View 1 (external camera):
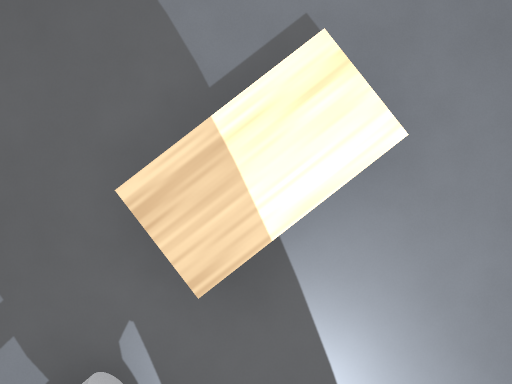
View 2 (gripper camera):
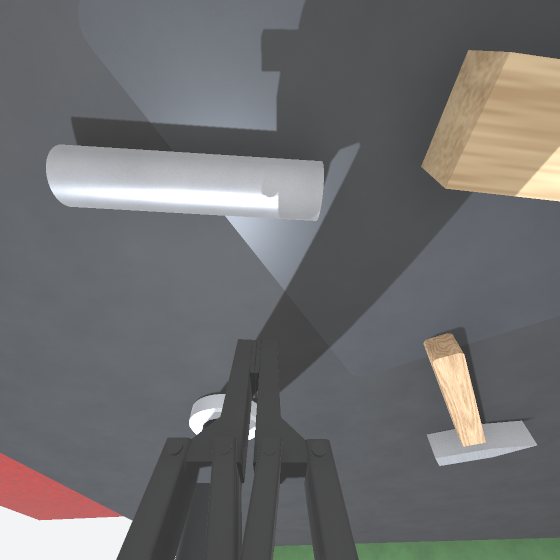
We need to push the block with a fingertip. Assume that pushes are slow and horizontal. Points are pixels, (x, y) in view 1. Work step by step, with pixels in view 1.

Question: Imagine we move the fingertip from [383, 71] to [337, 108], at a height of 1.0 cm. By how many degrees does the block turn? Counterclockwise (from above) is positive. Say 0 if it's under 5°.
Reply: Center of mass: [261, 166]
The line of the push goes through the center of mass.
That leaves almost no lever to turn it.
Answer: 0
